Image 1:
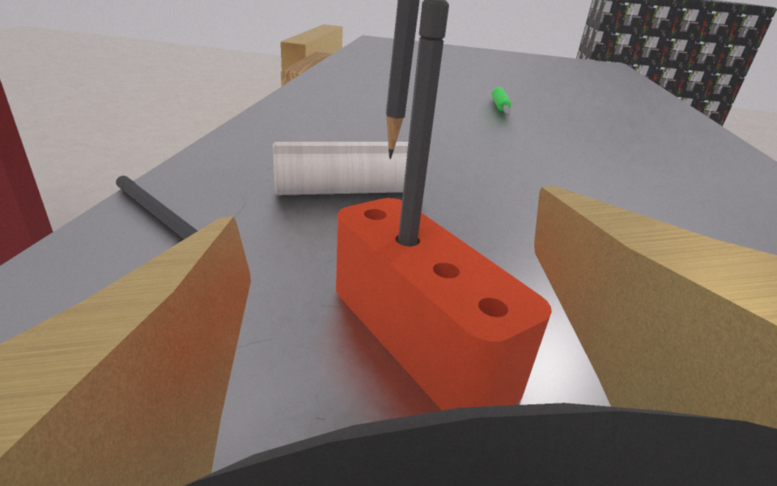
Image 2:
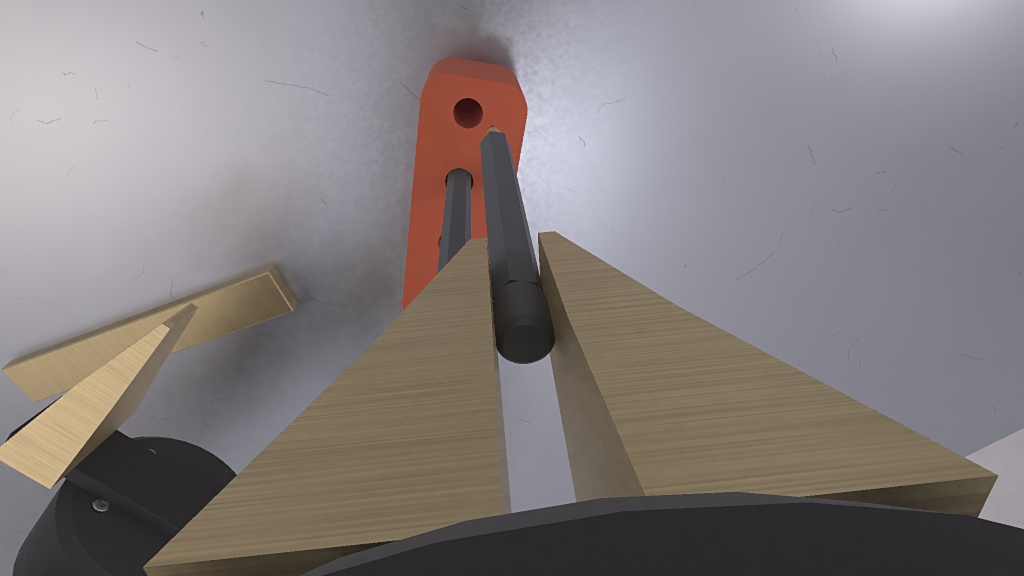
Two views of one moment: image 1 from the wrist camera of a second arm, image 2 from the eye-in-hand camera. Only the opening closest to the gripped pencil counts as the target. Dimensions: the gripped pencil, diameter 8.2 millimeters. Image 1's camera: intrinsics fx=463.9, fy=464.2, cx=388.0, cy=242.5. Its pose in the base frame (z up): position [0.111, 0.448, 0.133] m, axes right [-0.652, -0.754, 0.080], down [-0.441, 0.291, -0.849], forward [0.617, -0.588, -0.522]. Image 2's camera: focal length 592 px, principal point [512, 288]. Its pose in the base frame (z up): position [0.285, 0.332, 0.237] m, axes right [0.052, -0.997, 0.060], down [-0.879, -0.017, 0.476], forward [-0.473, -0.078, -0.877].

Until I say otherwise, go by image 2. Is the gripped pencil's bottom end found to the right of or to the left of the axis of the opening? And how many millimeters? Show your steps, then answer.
Leading end at [492, 127], opening at [468, 113]
Gap along the axis ≈ 23.3 mm
Pushed straight in, it lands at [490, 110]
Its miss has a component of 22.2 px to the right
Scale that way ≈ 3.06 px/mm
Offset = 22.2 / 3.06 = 7.3 mm
So: 7.3 mm right
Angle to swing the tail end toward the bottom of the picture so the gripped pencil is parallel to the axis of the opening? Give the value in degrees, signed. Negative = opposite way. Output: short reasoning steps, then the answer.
Leading end at [492, 127]
50 mm back along its center line: [501, 187]
If it were straight, that would be at [499, 181]
The difference has a component of 6.5 px toward the bottom of the picture
At about 4.4 px/mm, that's 6.5 / 4.4 = 1.5 mm
Its tail end leans asin(1.5 / 50) = 2° that way, so its leading end points toward the top of the picture
So: -2
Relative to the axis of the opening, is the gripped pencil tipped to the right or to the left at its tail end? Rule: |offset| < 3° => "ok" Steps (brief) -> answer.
Leading end at [492, 127]
50 mm back along its center line: [501, 187]
If it were straight, that would be at [499, 181]
The difference has a component of 2.2 px to the right
At about 4.57 px/mm, that's 2.2 / 4.57 = 0.5 mm
Its tail end leans asin(0.5 / 50) = 1° that way, so its leading end points to the left
So: ok
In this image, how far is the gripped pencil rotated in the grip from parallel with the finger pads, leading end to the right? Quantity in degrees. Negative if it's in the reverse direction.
0
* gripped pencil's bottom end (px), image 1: [390, 158]
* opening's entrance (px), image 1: [375, 214]
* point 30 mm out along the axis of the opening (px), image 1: [380, 147]
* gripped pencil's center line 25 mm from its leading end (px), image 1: [397, 97]
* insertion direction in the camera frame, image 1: [-0.08, 0.85, 0.52]
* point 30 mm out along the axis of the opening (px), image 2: [467, 136]
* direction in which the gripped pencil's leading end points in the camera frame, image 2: [-0.07, -0.50, 0.86]
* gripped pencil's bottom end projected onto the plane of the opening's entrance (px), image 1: [385, 208]
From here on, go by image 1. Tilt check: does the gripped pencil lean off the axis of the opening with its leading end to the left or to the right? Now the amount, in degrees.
2° left
